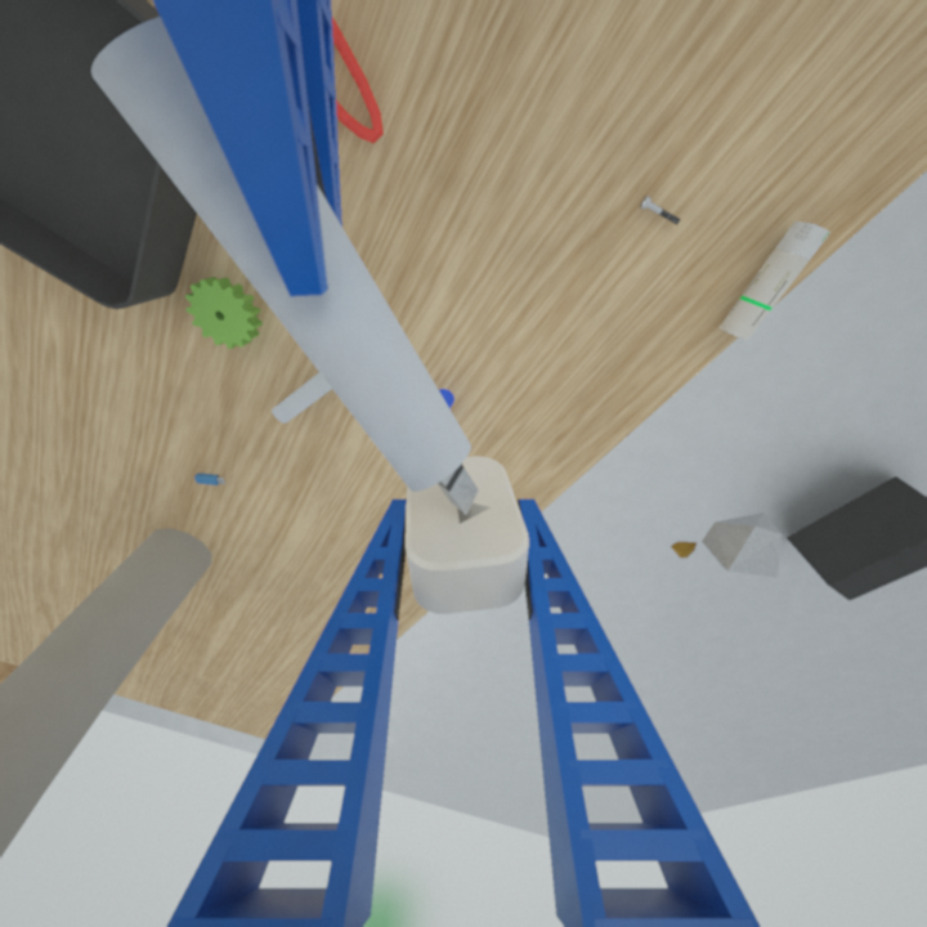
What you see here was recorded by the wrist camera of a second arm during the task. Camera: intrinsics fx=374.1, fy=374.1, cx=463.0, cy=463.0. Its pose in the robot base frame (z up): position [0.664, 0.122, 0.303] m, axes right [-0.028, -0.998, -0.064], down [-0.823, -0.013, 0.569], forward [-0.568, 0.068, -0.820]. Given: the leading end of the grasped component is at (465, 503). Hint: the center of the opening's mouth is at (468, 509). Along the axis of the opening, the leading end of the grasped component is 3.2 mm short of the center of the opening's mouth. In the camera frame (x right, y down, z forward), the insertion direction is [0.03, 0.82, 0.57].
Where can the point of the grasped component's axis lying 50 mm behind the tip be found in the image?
(329, 302)
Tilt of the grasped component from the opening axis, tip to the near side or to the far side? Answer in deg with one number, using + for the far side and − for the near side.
+1
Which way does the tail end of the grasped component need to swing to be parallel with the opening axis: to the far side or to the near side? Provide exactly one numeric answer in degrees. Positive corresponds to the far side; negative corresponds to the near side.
+1
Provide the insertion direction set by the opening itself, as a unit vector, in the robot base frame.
[-1.00, 0.00, 0.00]
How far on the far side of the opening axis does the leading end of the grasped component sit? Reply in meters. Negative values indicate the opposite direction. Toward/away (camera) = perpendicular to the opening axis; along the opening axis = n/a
-0.001
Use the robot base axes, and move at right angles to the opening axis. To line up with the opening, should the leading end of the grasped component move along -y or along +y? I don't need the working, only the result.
-y
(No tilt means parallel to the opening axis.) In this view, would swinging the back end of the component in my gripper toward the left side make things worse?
Yes
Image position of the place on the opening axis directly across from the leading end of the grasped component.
(468, 499)
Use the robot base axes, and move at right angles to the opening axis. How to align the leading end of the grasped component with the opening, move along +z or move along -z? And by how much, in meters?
-z, 0.001 m
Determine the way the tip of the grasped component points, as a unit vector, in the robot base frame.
[-0.90, -0.43, -0.04]
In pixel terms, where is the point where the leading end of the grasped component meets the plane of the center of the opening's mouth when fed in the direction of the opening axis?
(465, 513)
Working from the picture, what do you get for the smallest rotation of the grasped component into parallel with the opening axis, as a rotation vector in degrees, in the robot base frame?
[0, 3, -25]
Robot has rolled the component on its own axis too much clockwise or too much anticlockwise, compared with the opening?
anticlockwise
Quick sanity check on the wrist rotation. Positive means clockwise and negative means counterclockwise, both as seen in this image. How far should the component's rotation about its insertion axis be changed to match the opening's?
26°
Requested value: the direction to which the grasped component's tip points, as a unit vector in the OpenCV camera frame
[0.45, 0.72, 0.52]
